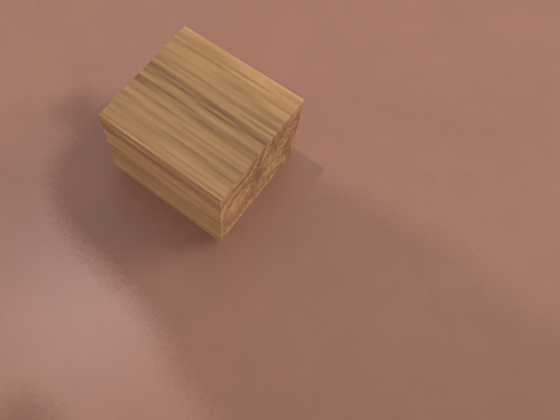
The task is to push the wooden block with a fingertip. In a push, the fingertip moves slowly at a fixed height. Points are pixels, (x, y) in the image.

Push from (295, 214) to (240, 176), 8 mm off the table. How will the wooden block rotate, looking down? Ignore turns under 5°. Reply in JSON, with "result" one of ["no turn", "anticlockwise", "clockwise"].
{"result": "no turn"}
